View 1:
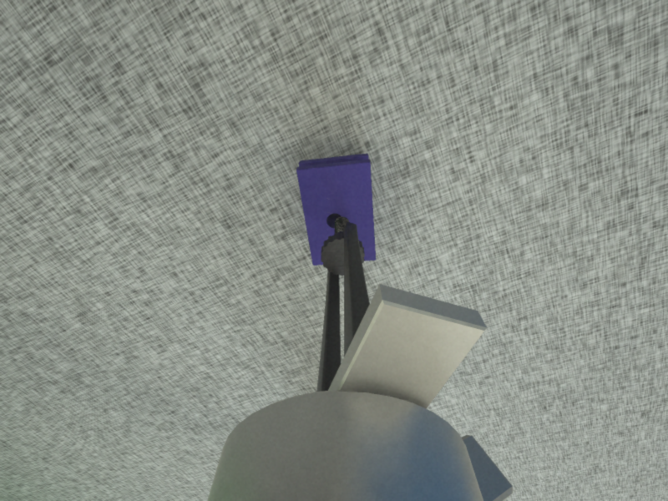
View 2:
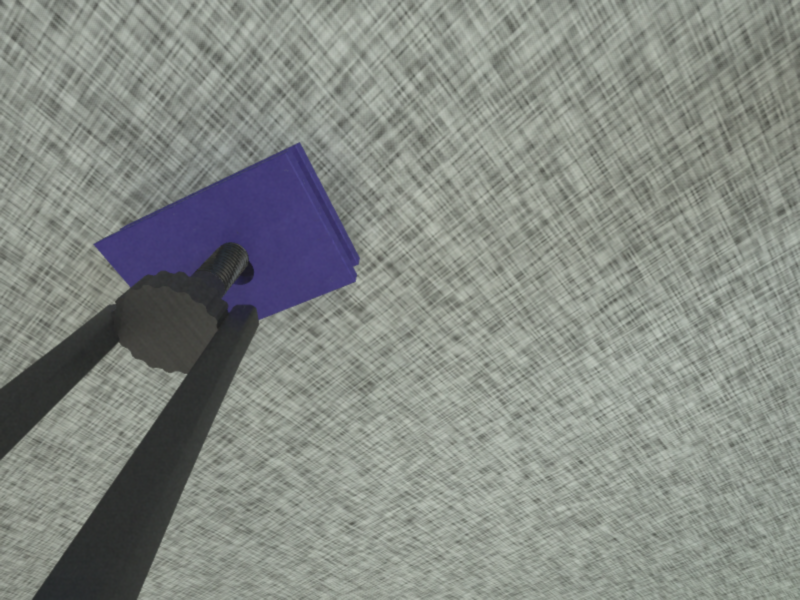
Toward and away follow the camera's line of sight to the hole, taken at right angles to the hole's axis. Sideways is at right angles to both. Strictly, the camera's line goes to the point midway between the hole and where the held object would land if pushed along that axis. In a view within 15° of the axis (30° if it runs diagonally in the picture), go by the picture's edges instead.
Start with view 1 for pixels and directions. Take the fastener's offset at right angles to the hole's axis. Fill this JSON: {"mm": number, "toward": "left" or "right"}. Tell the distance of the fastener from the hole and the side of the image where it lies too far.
{"mm": 4.8, "toward": "right"}
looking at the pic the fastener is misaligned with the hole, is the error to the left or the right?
to the right
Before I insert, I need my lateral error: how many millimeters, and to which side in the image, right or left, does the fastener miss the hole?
4.8 mm, right
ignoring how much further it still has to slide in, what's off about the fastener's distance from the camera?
it's too far
